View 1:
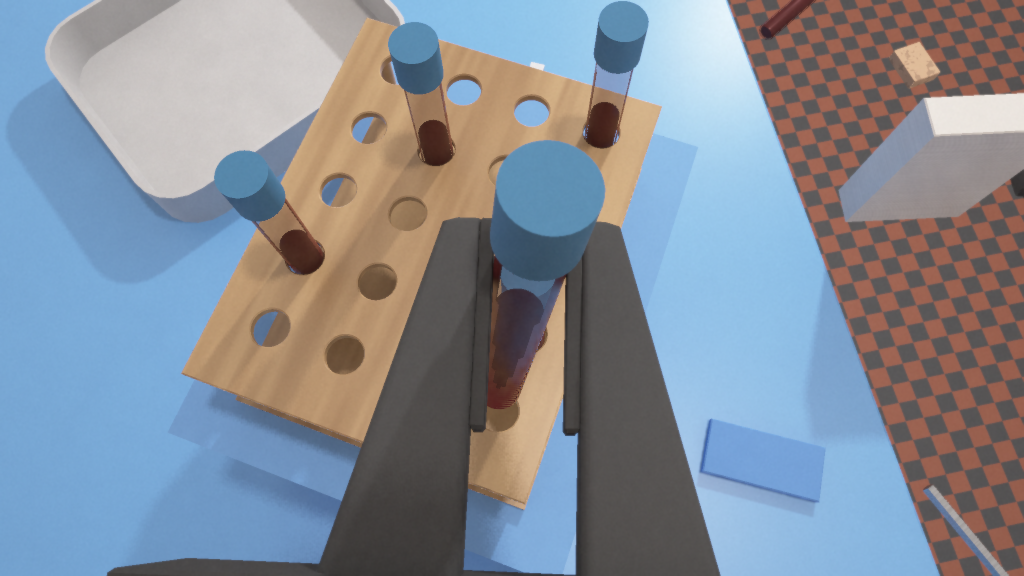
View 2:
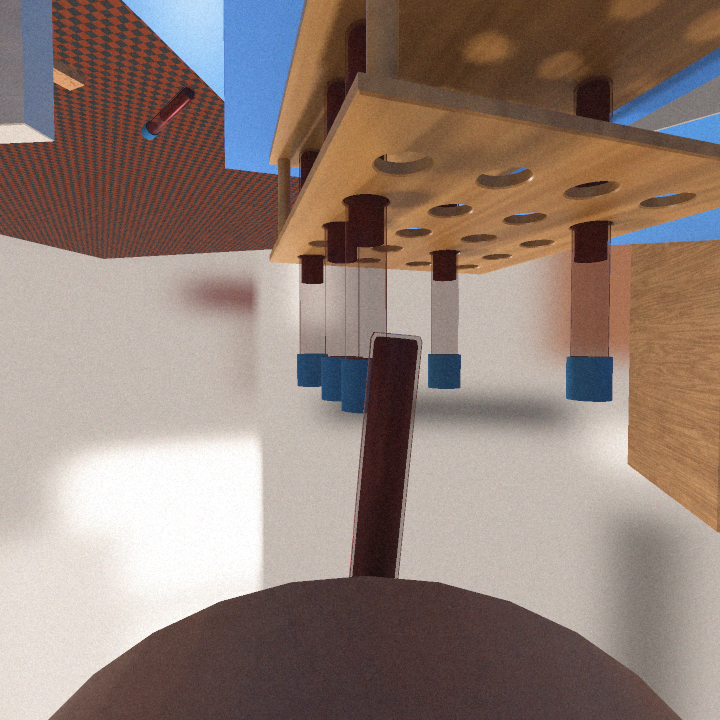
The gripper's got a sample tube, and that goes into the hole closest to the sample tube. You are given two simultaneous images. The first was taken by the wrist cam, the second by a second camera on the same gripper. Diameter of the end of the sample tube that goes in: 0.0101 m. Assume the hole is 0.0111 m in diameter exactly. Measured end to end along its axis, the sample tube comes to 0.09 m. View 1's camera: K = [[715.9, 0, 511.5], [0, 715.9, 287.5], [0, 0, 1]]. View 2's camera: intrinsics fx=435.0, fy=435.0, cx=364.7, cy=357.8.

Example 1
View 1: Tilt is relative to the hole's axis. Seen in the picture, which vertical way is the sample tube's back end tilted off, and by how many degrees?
Up, 3°
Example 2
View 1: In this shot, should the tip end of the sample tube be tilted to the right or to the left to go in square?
It should be tilted to the right.
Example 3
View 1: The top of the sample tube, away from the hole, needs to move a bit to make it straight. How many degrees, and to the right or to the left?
5° to the left
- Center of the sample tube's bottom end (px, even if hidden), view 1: (498, 388)
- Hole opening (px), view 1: (498, 410)
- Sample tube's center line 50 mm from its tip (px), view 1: (518, 312)
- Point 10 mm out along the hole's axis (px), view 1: (496, 404)
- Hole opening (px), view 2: (402, 165)
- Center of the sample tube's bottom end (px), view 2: (396, 334)
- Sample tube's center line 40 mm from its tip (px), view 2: (377, 533)
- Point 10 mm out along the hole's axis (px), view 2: (402, 217)
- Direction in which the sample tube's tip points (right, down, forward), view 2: [0.09, -0.99, -0.08]
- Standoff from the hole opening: 0.0323 m
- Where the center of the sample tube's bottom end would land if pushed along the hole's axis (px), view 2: (397, 164)
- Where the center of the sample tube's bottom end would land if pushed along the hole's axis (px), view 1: (502, 411)
